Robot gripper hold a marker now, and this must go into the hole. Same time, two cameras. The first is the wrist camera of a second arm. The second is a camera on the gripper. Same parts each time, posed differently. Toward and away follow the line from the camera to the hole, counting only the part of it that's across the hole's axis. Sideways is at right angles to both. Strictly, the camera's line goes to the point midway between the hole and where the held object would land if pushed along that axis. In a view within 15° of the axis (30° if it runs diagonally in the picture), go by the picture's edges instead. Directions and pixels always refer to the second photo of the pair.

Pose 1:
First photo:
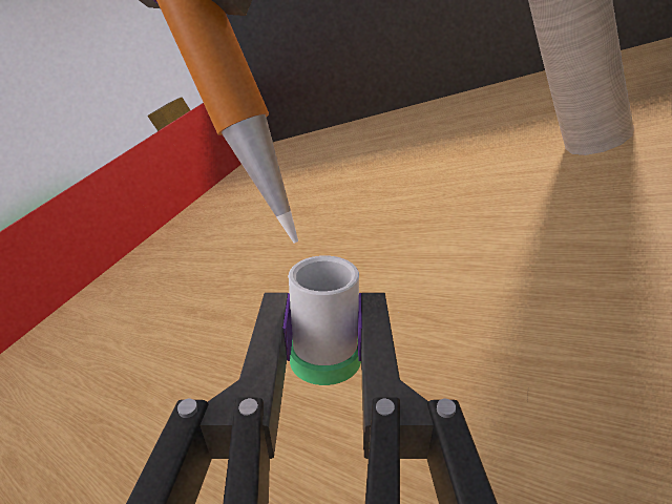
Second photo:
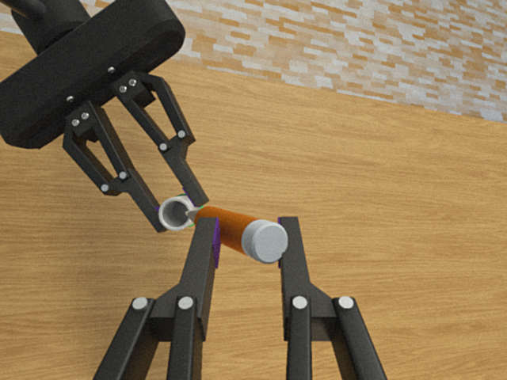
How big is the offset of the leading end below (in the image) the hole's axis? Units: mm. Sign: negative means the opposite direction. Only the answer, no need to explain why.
-1.7
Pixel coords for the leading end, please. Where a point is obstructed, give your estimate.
(186, 212)
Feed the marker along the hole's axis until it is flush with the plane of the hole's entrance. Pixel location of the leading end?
(189, 211)

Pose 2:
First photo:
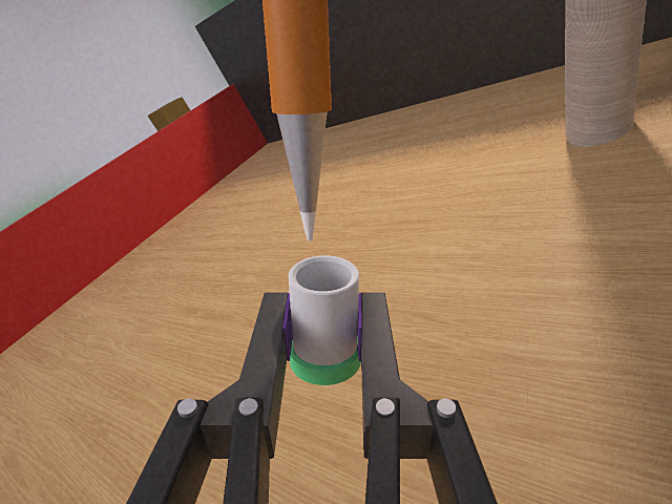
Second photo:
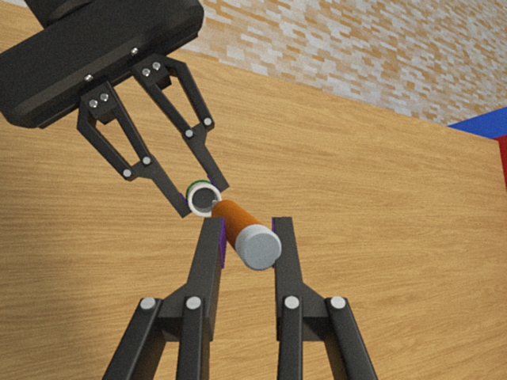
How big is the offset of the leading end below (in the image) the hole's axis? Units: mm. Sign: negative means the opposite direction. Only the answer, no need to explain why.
-0.1
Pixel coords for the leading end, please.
(213, 201)
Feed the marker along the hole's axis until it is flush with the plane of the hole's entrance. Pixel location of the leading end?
(212, 200)

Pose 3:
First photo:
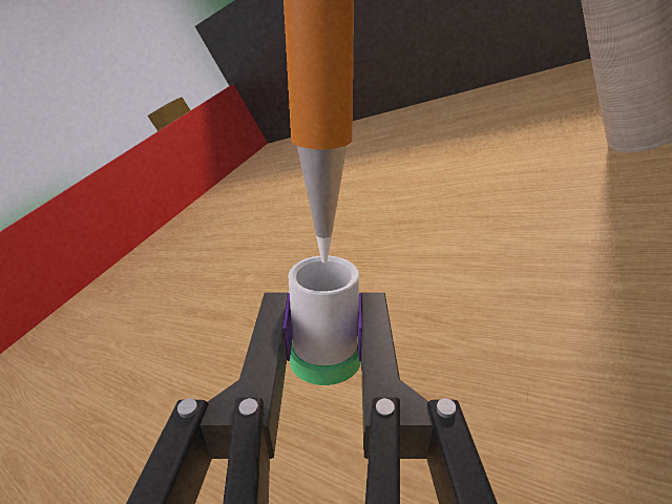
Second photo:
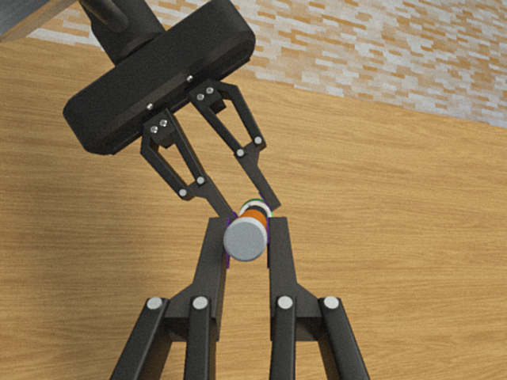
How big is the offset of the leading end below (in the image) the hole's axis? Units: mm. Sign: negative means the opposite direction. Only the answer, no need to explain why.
0.1
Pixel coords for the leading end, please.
(254, 218)
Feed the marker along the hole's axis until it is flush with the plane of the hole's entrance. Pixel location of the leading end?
(254, 218)

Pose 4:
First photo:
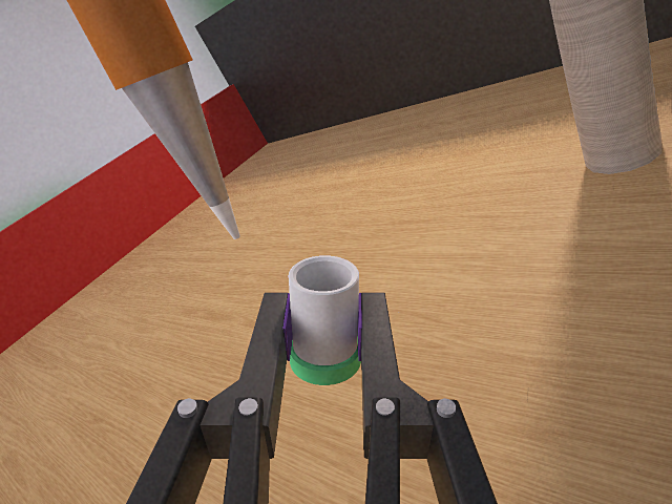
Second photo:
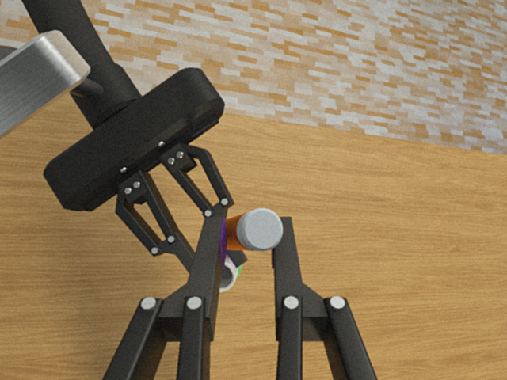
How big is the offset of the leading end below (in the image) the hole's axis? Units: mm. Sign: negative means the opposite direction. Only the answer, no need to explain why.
-32.1
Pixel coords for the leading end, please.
(215, 236)
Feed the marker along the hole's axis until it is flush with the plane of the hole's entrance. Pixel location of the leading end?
(220, 231)

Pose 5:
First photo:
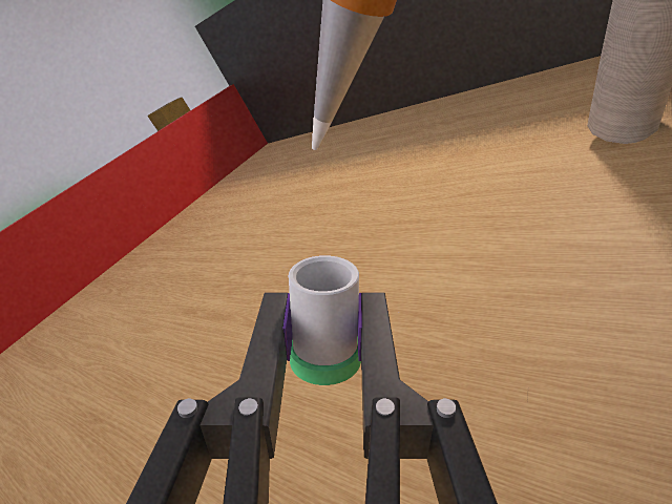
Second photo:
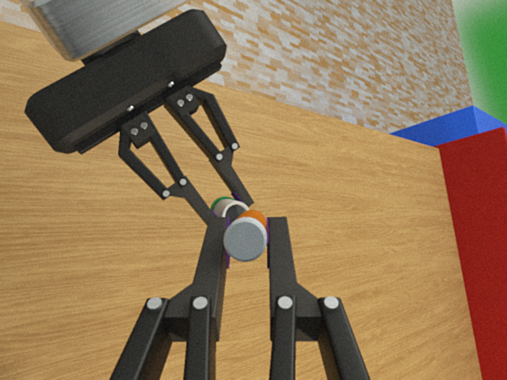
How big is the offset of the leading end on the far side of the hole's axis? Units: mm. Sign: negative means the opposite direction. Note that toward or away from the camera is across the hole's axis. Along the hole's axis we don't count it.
-1.2
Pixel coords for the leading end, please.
(254, 218)
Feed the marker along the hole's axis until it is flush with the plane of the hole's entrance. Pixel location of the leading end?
(236, 212)

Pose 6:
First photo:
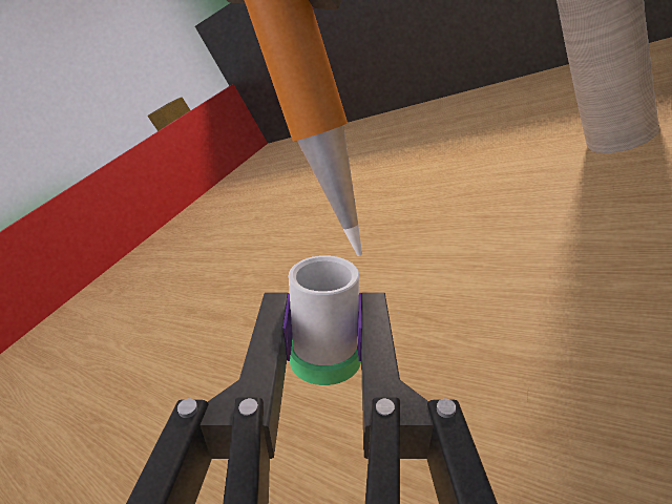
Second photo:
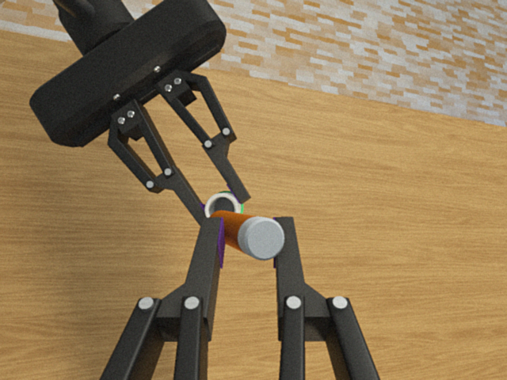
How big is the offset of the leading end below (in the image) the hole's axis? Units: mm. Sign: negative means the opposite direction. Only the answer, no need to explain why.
6.3
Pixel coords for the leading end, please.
(206, 220)
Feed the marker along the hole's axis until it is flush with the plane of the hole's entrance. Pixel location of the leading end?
(207, 219)
